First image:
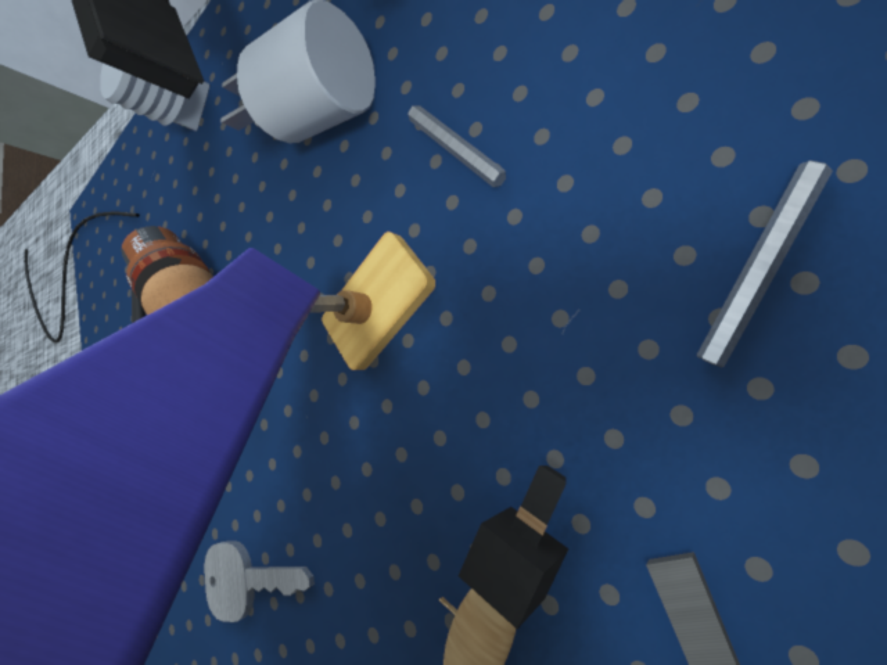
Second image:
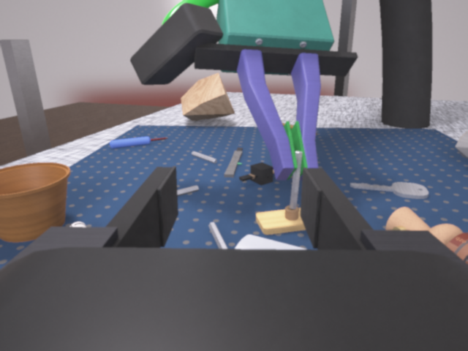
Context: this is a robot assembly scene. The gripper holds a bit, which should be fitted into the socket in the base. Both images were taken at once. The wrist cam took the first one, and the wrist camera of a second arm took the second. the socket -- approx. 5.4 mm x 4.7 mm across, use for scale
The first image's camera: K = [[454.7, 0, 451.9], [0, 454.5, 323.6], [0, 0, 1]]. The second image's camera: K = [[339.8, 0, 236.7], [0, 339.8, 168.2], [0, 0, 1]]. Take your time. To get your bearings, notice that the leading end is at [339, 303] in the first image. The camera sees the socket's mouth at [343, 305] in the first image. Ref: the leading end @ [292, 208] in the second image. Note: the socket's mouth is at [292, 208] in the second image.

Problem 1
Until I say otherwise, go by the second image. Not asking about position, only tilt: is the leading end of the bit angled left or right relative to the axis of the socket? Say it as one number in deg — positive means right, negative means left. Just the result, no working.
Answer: -2.9
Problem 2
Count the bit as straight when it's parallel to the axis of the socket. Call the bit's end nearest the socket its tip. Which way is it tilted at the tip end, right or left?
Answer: left
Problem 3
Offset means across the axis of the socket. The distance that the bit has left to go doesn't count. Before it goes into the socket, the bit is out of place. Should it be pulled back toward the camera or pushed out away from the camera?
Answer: Pushed out
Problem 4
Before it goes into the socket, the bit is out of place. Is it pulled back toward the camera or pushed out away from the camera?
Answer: Pulled back
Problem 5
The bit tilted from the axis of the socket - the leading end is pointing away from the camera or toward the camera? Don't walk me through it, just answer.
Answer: Toward
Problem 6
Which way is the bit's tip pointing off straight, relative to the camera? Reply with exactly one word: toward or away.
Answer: toward
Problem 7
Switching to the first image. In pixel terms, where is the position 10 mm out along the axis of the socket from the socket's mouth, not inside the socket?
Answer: [314, 301]
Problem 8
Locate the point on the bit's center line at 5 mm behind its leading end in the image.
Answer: [326, 303]
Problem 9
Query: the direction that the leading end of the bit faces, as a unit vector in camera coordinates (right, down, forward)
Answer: [0.55, -0.05, 0.83]
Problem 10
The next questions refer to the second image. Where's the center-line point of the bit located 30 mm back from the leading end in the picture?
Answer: [297, 164]
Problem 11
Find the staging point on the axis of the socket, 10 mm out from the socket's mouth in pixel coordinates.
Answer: [292, 194]
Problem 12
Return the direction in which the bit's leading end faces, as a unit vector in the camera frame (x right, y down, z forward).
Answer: [-0.06, 0.97, 0.24]
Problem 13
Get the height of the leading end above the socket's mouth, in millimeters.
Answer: 0.4 mm
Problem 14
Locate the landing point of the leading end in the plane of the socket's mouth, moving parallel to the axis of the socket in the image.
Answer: [292, 208]
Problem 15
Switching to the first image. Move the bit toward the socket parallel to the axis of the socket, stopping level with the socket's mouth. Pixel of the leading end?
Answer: [341, 303]
